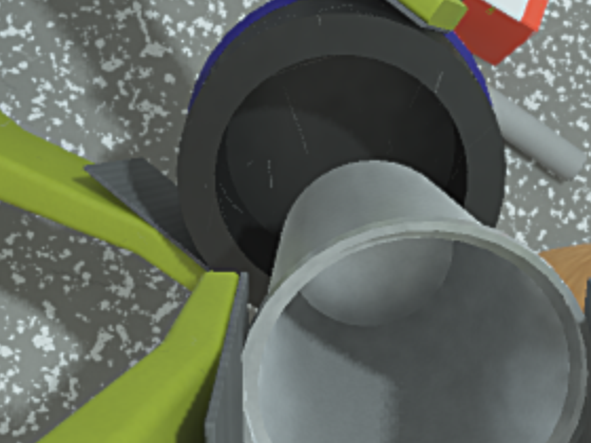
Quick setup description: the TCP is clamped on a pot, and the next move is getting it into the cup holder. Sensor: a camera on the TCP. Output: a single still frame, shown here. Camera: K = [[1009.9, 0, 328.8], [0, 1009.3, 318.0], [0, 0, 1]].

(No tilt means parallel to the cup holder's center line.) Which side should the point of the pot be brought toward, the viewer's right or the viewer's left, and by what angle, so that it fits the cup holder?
The viewer's right, 4.4°

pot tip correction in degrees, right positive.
4.4

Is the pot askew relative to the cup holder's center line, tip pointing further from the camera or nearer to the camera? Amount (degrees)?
Further, 1.4°

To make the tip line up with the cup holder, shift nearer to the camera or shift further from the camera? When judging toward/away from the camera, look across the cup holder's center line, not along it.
Nearer

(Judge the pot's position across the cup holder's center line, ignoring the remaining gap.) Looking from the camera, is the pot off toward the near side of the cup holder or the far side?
Far side

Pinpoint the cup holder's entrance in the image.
[341, 182]

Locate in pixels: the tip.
[370, 247]

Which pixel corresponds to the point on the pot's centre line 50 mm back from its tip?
[416, 392]

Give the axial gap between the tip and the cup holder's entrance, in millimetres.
11.9 mm

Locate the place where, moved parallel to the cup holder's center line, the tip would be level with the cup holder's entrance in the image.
[367, 222]

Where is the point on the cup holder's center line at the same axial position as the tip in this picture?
[341, 205]
